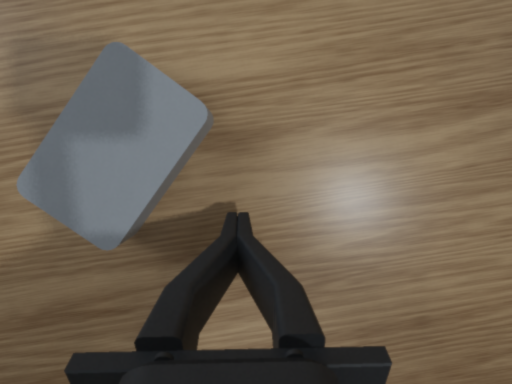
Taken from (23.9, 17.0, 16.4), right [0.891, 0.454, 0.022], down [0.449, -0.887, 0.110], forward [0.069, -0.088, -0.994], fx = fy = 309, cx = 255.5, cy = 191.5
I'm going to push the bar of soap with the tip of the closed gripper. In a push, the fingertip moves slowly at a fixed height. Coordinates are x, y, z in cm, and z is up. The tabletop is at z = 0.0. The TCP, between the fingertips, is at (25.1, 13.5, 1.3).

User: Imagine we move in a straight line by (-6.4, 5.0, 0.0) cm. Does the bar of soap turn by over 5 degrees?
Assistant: Yes
